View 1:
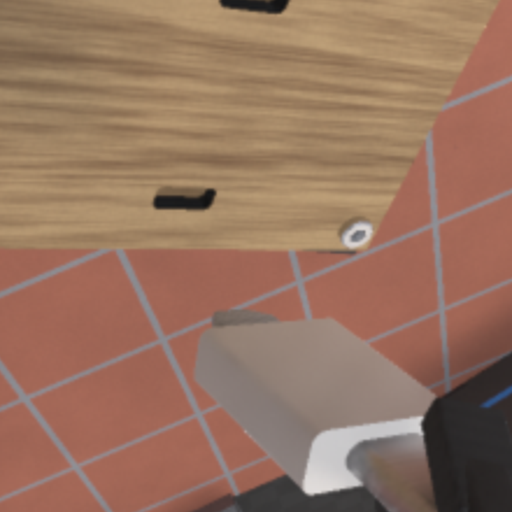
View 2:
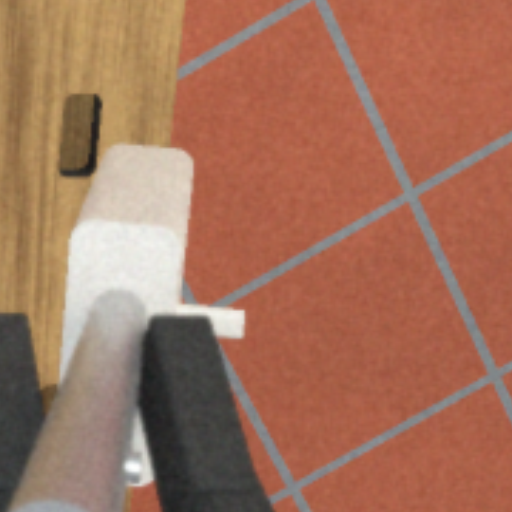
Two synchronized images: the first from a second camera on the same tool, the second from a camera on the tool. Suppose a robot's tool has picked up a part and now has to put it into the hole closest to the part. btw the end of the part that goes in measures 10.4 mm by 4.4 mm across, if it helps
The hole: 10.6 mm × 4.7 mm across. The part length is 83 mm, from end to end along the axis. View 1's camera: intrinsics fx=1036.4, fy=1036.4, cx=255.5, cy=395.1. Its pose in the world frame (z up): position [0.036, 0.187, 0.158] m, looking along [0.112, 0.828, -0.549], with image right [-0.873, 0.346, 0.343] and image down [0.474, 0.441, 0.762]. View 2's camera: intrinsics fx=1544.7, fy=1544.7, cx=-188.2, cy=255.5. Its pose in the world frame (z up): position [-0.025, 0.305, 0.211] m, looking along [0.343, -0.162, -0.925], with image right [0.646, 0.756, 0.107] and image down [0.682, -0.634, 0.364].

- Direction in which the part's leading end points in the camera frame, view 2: [0.27, -0.28, 0.92]
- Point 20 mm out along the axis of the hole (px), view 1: (224, 285)

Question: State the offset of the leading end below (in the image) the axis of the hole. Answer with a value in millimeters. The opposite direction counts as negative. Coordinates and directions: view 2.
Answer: +2

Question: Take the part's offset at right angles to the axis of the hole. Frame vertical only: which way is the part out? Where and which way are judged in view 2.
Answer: Toward the bottom
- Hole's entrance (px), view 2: (80, 136)

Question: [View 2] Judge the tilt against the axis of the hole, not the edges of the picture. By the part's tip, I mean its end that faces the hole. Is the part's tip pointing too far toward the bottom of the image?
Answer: Yes

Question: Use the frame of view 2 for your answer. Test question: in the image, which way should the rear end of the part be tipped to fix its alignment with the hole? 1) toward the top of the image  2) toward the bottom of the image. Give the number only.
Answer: 2
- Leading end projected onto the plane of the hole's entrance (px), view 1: (174, 197)
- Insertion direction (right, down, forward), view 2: [-0.11, -0.36, 0.93]
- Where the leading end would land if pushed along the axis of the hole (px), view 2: (77, 150)
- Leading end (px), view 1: (229, 318)
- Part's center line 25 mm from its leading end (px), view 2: (128, 302)

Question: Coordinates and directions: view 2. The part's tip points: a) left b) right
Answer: b

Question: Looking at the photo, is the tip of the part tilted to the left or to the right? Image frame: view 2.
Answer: To the right.
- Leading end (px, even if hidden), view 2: (146, 228)
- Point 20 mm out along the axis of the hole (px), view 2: (129, 190)
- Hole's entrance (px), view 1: (184, 198)
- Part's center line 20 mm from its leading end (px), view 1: (301, 379)
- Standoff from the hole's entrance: 27 mm

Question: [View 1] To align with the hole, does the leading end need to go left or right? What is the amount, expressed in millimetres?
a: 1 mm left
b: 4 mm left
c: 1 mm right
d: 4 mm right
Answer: c

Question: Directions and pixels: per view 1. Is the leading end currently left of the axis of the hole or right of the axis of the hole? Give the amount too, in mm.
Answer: 1 mm left

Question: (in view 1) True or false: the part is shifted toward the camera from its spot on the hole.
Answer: True

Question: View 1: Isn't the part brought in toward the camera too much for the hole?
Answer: Yes
